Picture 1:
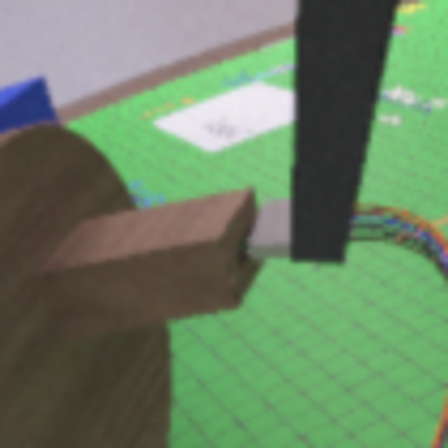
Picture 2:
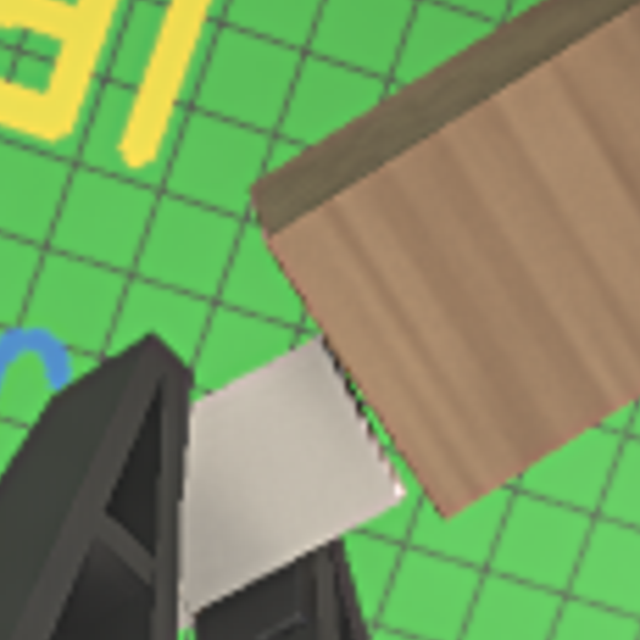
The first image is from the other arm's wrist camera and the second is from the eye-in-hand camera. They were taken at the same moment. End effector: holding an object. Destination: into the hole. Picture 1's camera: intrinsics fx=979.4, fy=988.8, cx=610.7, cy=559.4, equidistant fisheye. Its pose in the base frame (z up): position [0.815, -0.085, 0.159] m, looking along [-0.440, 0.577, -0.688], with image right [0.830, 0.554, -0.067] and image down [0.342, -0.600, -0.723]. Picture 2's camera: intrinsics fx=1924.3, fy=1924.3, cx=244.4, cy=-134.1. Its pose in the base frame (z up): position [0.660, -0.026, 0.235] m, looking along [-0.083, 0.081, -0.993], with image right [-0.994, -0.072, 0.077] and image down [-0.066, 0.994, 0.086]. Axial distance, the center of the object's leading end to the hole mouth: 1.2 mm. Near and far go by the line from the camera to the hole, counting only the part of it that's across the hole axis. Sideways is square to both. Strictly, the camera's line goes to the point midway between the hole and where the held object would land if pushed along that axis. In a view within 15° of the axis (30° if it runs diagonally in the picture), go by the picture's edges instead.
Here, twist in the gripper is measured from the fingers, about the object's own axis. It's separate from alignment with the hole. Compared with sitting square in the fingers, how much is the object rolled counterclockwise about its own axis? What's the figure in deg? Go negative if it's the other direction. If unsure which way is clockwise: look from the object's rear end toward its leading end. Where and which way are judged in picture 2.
+31
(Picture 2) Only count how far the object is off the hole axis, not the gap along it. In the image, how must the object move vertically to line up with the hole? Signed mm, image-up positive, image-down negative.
+5.7 mm
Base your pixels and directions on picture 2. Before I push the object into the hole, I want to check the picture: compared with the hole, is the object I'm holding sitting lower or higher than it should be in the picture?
lower
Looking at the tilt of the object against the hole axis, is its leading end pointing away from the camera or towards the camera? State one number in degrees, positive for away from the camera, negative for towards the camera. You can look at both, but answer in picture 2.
-2
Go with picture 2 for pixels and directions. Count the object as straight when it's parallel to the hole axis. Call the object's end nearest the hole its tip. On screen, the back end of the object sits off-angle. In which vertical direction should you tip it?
Down
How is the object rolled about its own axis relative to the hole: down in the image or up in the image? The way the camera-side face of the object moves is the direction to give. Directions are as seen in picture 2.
Up
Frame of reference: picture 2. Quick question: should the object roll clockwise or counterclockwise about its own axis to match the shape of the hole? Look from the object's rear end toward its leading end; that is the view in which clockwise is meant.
Clockwise
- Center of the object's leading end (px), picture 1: (257, 230)
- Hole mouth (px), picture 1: (247, 245)
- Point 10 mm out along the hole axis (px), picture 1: (288, 238)
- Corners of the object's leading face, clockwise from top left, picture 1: (262, 200), (267, 214), (252, 260), (246, 246)
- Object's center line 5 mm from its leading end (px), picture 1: (277, 228)
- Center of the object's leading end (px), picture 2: (364, 414)
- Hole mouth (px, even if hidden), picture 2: (339, 348)
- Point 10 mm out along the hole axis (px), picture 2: (240, 411)
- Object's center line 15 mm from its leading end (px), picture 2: (210, 496)
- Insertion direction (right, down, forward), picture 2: [0.85, -0.53, 0.02]
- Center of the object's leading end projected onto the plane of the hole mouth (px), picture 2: (376, 406)
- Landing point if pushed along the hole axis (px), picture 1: (252, 230)
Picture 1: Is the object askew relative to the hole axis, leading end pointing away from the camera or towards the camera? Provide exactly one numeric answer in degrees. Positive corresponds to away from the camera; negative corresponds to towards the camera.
+2
